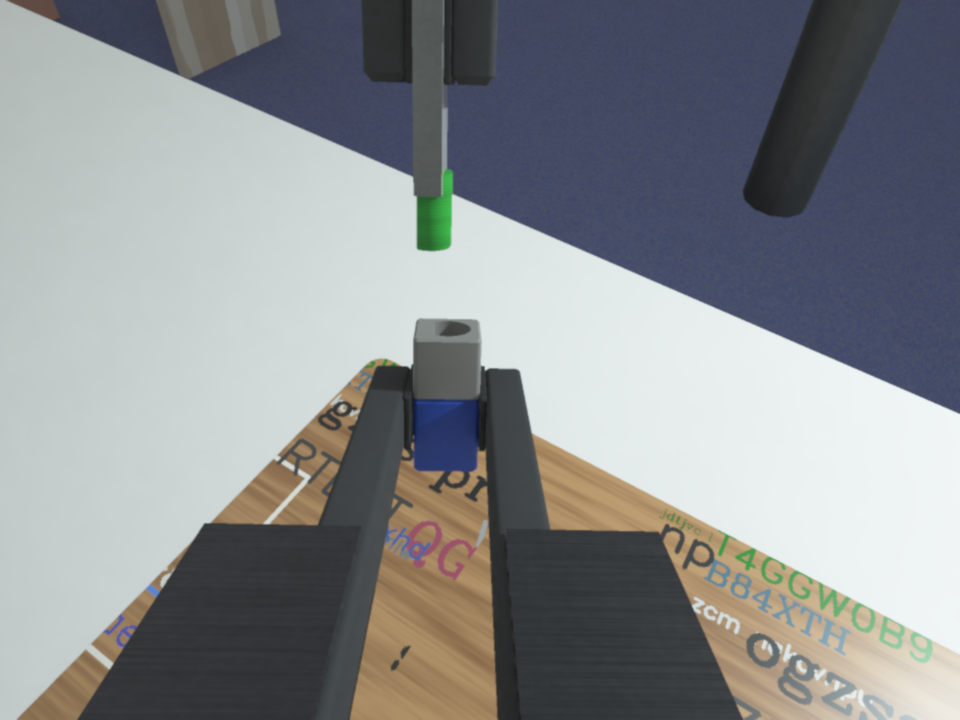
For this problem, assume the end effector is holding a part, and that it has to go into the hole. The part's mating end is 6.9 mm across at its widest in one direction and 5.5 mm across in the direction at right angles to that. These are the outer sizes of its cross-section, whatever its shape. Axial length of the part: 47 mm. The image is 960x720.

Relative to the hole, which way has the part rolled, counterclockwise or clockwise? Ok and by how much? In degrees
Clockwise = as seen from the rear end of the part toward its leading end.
4 degrees clockwise
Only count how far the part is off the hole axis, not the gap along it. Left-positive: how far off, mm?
3.0 mm
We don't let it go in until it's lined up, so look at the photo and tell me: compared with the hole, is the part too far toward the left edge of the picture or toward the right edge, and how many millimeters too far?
Toward the left edge, 3.0 mm
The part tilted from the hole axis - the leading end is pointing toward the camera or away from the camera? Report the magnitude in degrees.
4 degrees away
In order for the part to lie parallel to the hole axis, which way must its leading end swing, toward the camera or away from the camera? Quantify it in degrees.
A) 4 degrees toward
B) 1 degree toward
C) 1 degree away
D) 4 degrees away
A
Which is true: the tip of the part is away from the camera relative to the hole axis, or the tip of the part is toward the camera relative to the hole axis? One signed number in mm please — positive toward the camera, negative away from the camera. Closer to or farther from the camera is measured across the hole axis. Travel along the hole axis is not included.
-8.3
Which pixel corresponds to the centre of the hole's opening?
[447, 328]
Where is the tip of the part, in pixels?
[430, 245]
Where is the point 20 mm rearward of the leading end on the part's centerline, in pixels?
[430, 118]
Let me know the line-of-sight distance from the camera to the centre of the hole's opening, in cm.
10.8 cm
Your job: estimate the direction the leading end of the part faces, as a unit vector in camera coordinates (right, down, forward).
[-0.03, 0.90, 0.43]
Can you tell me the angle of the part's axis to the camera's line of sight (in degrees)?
74
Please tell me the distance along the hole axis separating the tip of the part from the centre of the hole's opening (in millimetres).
11.6
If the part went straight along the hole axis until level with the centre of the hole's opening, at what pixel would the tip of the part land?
[430, 312]
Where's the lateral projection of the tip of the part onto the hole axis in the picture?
[448, 257]
